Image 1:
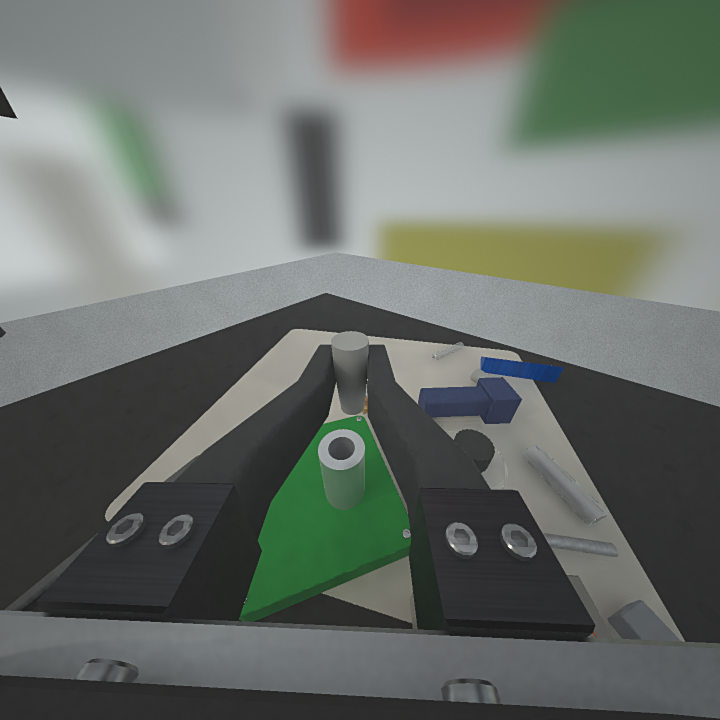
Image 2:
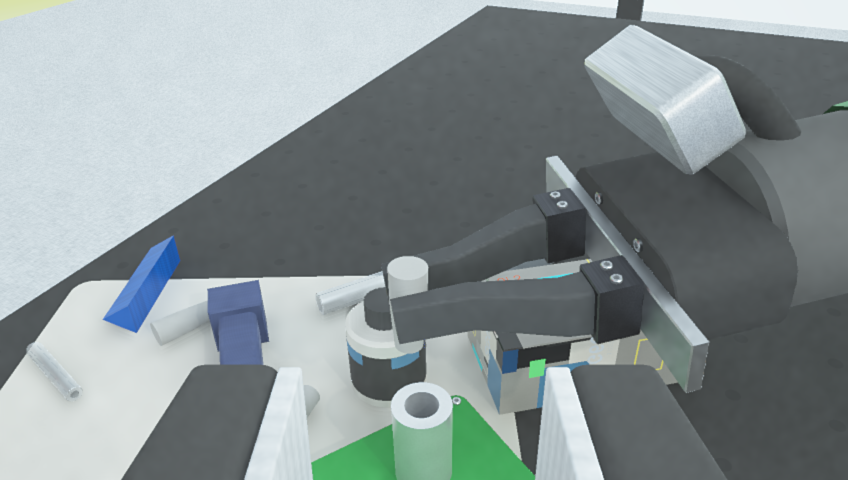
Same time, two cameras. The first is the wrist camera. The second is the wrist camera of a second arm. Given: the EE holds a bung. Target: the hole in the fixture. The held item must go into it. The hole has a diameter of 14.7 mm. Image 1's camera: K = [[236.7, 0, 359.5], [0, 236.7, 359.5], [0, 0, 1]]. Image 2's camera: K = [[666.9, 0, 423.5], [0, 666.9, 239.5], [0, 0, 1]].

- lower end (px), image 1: [352, 406]
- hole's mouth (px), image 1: [341, 447]
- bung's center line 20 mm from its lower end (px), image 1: [351, 374]
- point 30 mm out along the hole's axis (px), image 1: [338, 408]
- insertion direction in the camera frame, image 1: [0.01, 0.83, 0.56]
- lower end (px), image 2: [408, 343]
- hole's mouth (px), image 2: [421, 404]
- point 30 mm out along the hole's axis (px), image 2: [420, 351]
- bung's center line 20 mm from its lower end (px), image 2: [408, 304]
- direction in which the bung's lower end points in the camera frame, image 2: [0.00, 0.84, 0.55]
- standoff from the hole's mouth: 29 mm
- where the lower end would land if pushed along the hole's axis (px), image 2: [411, 394]
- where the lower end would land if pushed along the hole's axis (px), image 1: [353, 443]
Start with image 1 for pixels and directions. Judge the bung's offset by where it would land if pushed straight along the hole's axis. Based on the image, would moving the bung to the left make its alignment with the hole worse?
No
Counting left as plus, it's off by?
-7 mm
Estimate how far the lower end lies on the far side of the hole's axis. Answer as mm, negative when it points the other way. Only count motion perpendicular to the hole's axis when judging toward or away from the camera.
2
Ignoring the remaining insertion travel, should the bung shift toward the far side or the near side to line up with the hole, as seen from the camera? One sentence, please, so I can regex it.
It should shift toward the near side.
